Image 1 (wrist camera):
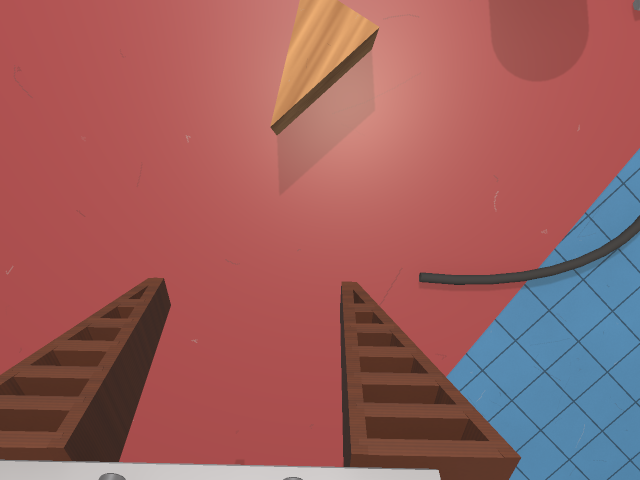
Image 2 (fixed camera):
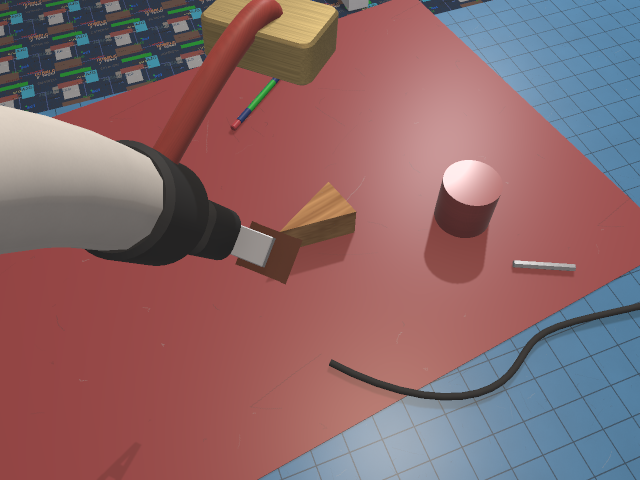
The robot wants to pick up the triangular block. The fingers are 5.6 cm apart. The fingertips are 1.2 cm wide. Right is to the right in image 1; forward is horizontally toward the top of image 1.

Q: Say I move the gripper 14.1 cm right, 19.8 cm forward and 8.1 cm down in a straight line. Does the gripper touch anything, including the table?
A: Yes
